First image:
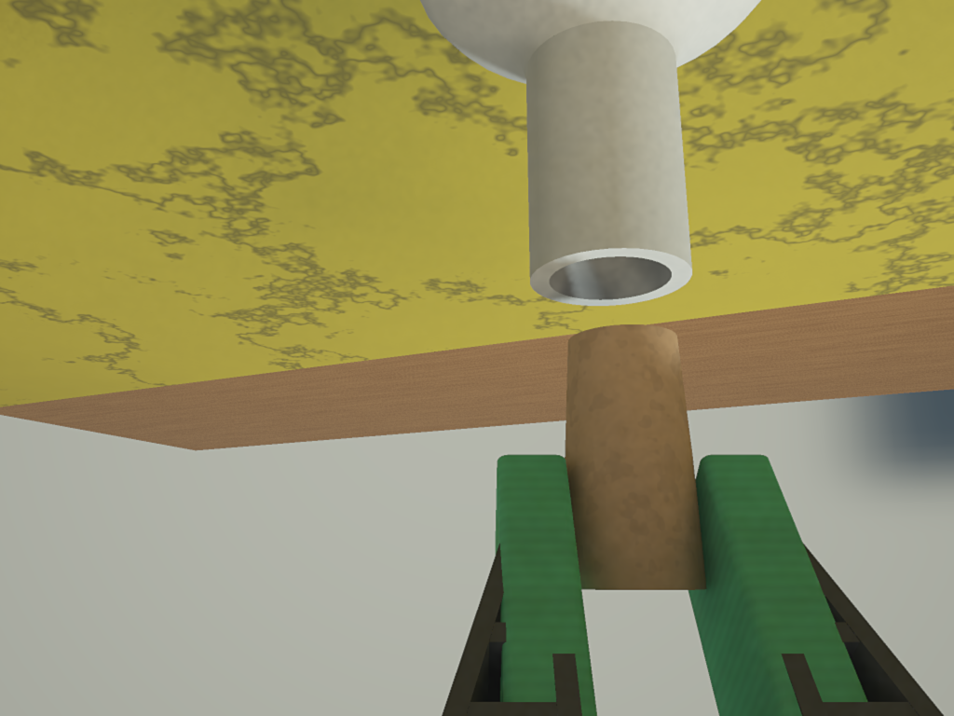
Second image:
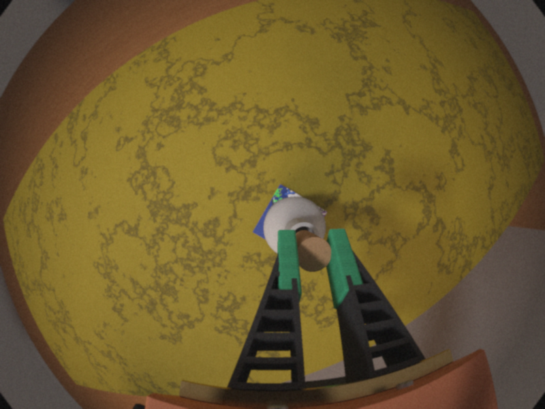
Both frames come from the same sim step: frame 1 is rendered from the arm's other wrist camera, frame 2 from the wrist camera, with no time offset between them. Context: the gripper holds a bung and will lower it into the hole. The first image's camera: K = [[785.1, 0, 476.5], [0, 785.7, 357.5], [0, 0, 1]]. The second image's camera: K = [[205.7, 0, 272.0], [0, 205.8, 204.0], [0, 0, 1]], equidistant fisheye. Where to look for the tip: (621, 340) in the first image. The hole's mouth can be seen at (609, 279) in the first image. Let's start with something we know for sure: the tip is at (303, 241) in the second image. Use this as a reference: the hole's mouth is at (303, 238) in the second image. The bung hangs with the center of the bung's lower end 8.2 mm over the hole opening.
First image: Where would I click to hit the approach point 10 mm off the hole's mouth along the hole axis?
(613, 354)
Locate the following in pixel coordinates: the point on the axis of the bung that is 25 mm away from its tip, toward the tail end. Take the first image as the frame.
(632, 544)
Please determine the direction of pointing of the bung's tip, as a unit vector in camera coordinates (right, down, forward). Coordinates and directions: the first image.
[0.00, -0.97, 0.26]
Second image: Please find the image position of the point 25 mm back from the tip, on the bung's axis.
(311, 252)
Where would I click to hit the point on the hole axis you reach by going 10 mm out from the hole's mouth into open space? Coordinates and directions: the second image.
(306, 241)
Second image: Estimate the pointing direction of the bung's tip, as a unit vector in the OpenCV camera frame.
[0.00, -0.02, 1.00]
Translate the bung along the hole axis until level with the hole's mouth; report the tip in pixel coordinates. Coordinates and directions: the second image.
(301, 239)
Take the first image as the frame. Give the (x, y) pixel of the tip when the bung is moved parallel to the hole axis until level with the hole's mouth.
(618, 279)
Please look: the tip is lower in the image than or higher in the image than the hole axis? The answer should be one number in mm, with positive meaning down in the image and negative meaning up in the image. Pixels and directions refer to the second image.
0.2
